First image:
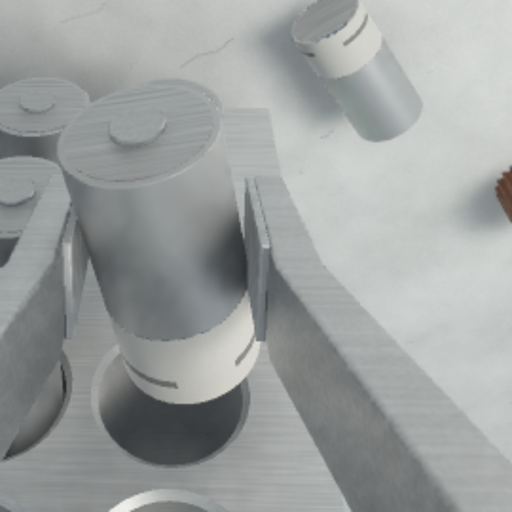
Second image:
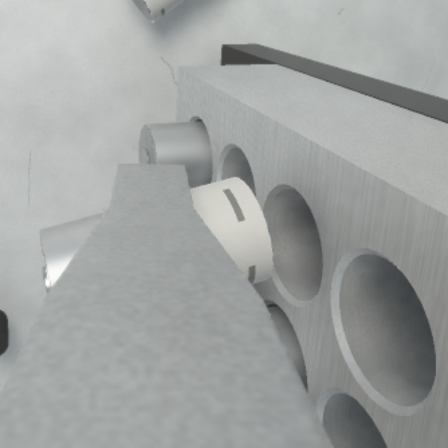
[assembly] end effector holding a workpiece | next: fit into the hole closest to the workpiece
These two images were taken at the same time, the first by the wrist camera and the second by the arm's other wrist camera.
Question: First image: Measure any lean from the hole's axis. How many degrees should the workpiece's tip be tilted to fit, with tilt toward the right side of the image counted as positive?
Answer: -11°
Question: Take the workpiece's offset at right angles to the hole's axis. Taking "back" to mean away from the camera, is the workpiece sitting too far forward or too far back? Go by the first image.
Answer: too far back
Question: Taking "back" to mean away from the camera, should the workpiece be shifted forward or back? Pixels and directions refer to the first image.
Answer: forward
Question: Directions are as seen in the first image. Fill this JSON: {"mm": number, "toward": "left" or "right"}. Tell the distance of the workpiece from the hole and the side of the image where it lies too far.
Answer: {"mm": 3.7, "toward": "right"}
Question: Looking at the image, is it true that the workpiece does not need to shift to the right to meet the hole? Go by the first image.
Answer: Yes
